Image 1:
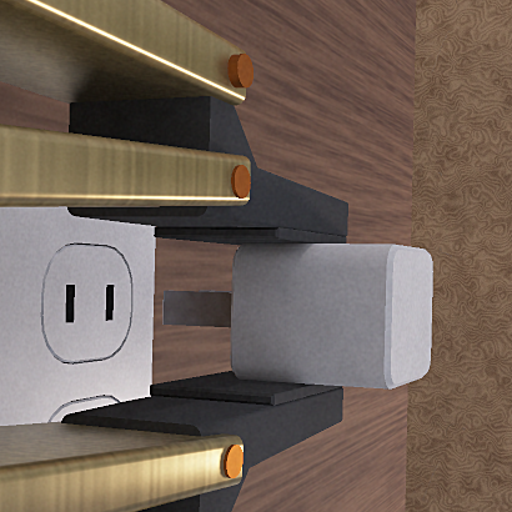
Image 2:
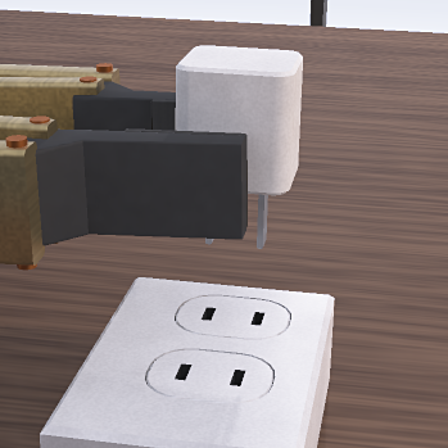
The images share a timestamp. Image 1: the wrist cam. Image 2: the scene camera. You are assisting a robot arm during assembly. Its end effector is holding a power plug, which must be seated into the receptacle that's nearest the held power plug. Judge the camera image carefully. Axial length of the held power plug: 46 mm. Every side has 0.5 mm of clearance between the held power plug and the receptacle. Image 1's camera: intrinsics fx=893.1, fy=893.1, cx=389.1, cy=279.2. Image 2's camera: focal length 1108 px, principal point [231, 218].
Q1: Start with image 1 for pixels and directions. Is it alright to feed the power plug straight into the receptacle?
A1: Yes. It's lined up and straight, so guide it straight in.
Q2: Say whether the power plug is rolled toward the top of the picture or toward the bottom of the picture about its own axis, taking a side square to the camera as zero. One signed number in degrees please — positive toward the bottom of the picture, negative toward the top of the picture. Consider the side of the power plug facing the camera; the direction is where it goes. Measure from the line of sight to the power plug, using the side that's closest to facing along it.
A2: 2
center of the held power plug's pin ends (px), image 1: [182, 306]
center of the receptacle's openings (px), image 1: [90, 303]
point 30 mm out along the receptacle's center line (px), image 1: [226, 308]
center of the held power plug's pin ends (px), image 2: [236, 242]
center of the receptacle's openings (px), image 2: [233, 316]
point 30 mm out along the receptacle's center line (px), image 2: [235, 205]
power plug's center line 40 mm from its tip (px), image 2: [240, 84]
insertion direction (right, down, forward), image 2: [-0.02, 0.93, 0.37]
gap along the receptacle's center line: 20 mm
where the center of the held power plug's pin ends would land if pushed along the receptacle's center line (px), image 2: [234, 316]
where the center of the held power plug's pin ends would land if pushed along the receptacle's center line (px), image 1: [91, 303]
